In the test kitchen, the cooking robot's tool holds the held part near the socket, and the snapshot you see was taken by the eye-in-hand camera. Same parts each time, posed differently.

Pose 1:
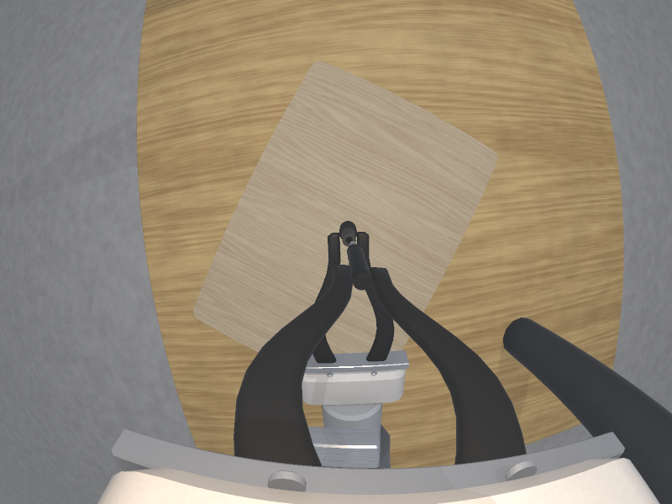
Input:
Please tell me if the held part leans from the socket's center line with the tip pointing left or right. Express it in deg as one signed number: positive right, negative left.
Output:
-2
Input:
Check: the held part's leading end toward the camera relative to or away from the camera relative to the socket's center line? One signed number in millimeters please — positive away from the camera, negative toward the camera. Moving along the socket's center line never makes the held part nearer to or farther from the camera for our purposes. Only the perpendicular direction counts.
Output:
0.4
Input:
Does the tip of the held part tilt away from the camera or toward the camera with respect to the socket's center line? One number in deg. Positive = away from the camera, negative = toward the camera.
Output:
-1
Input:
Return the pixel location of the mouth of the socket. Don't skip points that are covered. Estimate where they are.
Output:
(349, 240)
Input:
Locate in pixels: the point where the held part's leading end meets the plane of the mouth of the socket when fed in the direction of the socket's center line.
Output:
(352, 240)
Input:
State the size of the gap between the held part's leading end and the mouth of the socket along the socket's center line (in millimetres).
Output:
6.7

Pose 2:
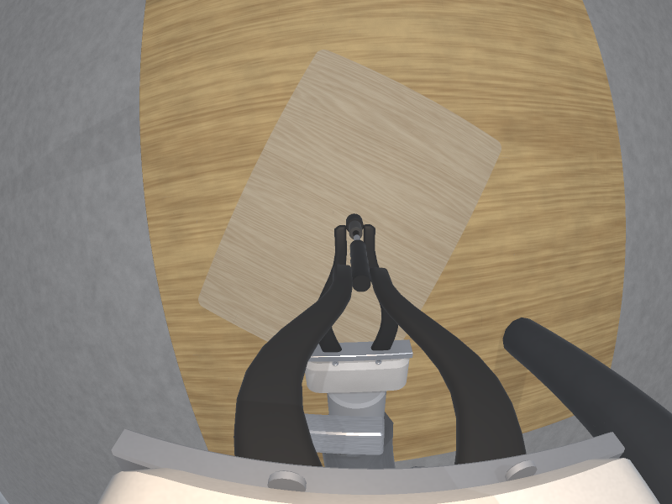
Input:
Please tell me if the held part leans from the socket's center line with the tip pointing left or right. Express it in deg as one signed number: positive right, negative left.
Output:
1
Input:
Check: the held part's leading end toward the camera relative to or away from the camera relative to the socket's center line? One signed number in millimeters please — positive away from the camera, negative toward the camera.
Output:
-1.2
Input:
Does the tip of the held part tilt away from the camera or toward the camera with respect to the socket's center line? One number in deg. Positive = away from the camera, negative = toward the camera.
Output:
-3
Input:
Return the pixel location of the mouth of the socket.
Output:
(355, 233)
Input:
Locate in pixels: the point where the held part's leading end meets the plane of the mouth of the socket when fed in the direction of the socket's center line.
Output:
(355, 231)
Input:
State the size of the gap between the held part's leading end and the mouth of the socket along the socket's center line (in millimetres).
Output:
11.1

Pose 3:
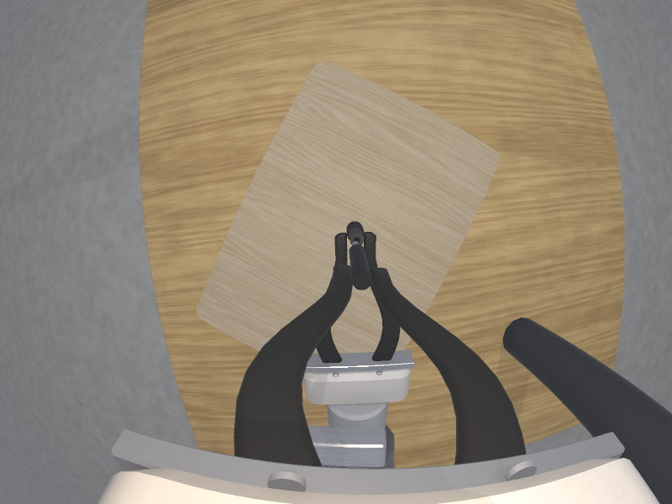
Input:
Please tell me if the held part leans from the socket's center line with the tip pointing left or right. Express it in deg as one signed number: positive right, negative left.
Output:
0
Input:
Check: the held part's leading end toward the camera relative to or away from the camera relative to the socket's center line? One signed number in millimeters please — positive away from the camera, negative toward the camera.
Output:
-0.3
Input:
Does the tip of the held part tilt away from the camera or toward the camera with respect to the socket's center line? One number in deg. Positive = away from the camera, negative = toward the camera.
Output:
0
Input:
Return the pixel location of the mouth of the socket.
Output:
(356, 240)
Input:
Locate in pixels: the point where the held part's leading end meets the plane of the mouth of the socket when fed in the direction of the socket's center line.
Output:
(355, 240)
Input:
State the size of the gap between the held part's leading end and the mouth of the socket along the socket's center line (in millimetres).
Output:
7.5

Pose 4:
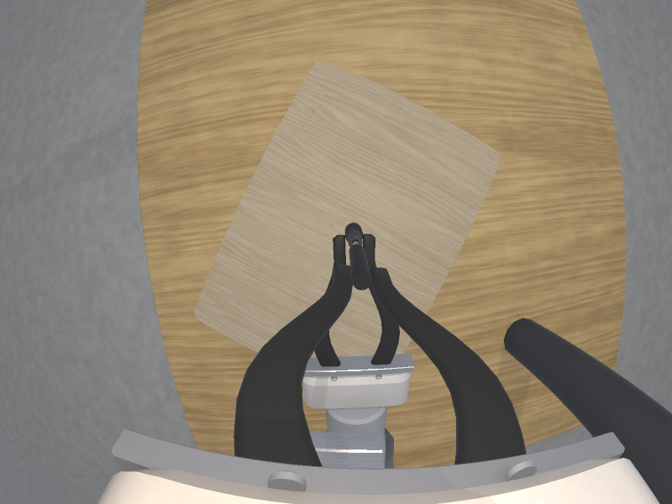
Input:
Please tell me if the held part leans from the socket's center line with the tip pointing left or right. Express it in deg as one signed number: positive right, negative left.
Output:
0
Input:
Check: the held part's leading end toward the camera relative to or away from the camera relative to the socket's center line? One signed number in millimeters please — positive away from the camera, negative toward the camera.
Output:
0.0
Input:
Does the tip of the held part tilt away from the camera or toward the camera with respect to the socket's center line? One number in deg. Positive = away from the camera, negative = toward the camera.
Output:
0
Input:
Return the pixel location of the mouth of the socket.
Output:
(355, 242)
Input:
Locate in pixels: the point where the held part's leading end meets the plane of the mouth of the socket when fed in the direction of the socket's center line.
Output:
(355, 242)
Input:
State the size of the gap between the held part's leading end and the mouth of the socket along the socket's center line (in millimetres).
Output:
2.6

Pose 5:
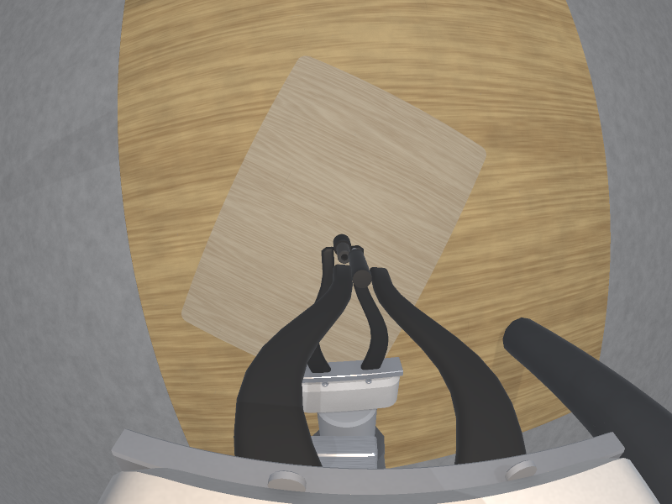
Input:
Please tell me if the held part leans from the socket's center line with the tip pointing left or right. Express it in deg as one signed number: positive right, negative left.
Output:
0
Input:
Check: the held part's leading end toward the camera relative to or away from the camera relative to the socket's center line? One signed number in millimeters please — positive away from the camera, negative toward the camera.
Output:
-2.6
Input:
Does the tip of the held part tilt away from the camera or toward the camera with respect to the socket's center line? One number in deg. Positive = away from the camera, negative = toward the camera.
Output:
8
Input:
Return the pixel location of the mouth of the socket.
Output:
(344, 257)
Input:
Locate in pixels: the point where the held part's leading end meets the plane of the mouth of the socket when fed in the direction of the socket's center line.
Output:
(354, 250)
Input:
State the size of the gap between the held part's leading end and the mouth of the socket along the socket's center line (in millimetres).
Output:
0.4

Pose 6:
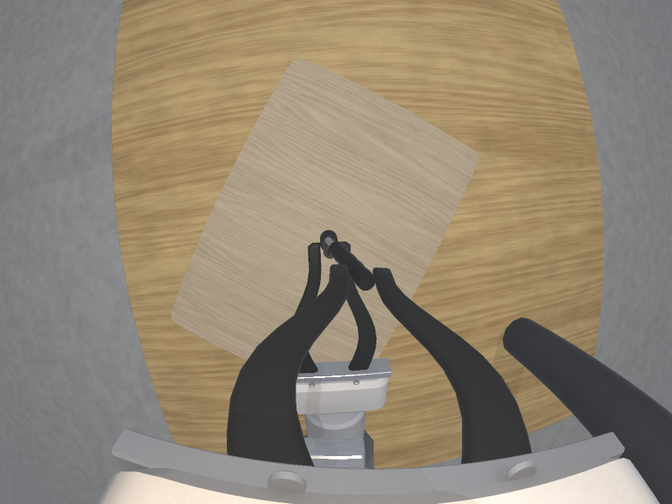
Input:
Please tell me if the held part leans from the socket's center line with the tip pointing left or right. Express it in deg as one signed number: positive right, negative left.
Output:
-15
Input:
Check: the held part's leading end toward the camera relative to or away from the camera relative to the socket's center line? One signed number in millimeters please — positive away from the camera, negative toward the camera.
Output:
-7.4
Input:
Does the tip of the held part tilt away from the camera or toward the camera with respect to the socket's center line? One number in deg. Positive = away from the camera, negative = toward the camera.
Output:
-5
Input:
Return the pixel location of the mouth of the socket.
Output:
(330, 252)
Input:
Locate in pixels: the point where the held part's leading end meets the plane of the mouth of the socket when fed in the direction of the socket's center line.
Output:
(327, 239)
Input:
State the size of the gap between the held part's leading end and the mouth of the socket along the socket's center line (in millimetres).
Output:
0.6
